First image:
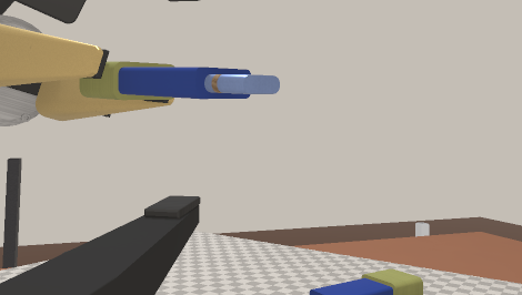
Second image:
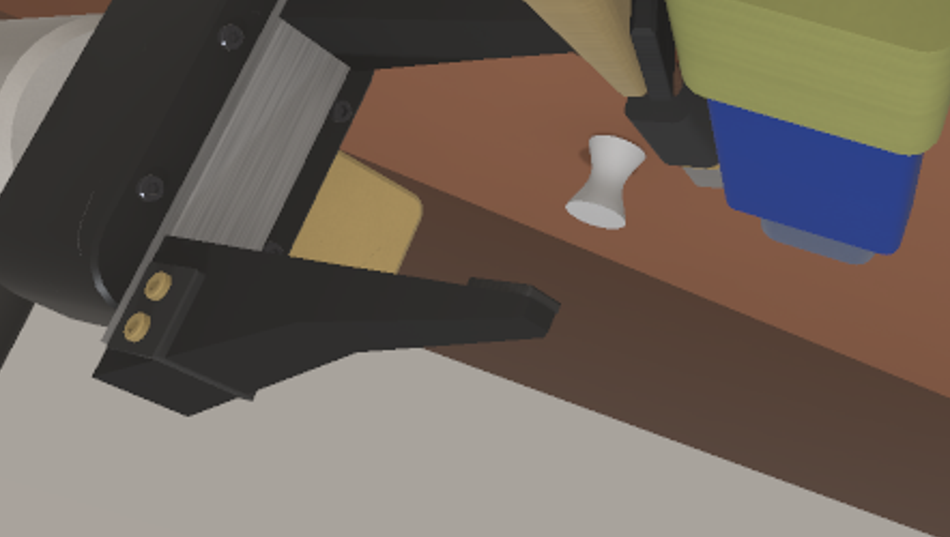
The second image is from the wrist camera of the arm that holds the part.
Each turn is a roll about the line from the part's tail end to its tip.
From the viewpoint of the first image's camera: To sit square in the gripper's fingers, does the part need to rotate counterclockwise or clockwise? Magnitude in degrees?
17.3° clockwise
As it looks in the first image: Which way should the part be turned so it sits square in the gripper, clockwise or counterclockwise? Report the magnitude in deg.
17.3° clockwise
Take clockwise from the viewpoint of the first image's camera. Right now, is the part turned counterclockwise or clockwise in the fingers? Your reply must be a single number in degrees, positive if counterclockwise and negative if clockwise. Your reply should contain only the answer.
17.3
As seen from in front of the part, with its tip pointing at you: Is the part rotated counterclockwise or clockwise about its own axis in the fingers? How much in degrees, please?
17.3° counterclockwise
